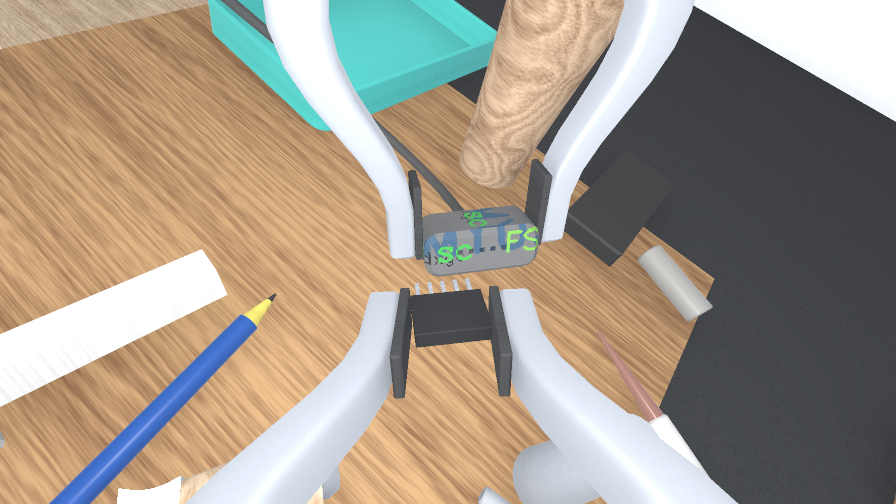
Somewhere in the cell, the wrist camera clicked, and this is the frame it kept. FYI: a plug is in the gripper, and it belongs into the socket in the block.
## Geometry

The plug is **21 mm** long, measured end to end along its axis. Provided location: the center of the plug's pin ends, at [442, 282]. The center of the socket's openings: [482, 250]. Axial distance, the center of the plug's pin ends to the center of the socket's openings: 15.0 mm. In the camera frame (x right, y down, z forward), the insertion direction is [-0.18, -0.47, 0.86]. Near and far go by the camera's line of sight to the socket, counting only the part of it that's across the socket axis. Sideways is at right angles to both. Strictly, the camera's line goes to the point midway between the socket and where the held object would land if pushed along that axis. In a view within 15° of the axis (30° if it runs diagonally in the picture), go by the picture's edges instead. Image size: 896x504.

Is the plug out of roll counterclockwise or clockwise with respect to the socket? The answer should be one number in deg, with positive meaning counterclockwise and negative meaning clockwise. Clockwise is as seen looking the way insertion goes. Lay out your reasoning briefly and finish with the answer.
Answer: Across its leading end, its midline runs from [414, 284] to [468, 279]
Matched to the socket, that would run from [414, 284] to [468, 279]
So it's rolled about 0°
So: 0

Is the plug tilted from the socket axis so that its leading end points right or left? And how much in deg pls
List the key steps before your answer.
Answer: Leading end at [442, 282]
20 mm back along its center line: [453, 333]
If it were straight, that would be at [458, 328]
The difference has a component of 6.7 px left
At about 4.19 px/mm, that's 6.7 / 4.19 = 1.6 mm
Its tail end leans asin(1.6 / 20) = 5° that way, so its leading end points right
So: 5° right

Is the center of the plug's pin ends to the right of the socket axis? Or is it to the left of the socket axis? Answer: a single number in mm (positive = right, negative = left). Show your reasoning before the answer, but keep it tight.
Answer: Leading end at [442, 282], socket at [482, 250]
Gap along the axis ≈ 15.0 mm
Pushed straight in, it lands at [432, 255]
Its miss has a component of 47.6 px left
Scale that way ≈ 3.24 px/mm
Offset = 47.6 / 3.24 = 14.7 mm
So: -14.7

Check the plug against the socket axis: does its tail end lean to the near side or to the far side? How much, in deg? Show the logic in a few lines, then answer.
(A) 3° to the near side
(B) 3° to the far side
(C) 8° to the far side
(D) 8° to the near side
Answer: Leading end at [442, 282]
20 mm back along its center line: [453, 333]
If it were straight, that would be at [458, 328]
The difference has a component of 3.6 px to the far side
At about 3.23 px/mm, that's 3.6 / 3.23 = 1.1 mm
Its tail end leans asin(1.1 / 20) = 3° that way, so its leading end points to the near side
So: B

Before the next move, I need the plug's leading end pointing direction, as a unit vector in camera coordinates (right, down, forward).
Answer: [-0.13, -0.55, 0.83]
